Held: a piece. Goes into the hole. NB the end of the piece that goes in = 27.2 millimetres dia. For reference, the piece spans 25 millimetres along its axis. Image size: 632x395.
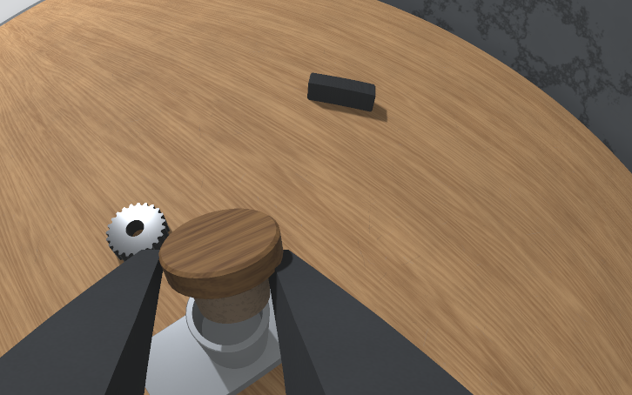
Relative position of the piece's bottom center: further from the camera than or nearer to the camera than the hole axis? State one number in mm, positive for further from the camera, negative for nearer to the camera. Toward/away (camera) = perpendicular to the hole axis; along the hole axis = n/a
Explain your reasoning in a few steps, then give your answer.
Bottom at (233, 297), hole at (227, 310)
Gap along the axis ≈ 16.4 mm
Pushed straight in, it lands at (237, 312)
Its miss has a component of 3.8 px nearer to the camera
Scale that way ≈ 2.42 px/mm
Offset = 3.8 / 2.42 = 1.6 mm
Answer: -1.6

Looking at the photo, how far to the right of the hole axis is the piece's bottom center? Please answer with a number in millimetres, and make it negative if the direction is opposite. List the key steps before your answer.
Bottom at (233, 297), hole at (227, 310)
Gap along the axis ≈ 16.4 mm
Pushed straight in, it lands at (237, 312)
Its miss has a component of 9.3 px to the right
Scale that way ≈ 2.57 px/mm
Offset = 9.3 / 2.57 = 3.6 mm
Answer: 3.6

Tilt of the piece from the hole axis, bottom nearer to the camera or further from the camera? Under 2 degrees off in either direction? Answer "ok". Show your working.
If it were straight, the piece would be seen about 21° from end-on
It's seen about 50° from end-on
Its rear end leans 50 - 21 = 29° further from the camera, so its bottom points nearer to the camera
Answer: Nearer

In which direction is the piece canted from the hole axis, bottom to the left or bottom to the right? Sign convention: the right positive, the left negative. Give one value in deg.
1
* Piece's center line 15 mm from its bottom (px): (224, 262)
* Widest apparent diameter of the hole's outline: 71 px
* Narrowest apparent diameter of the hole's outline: 66 px
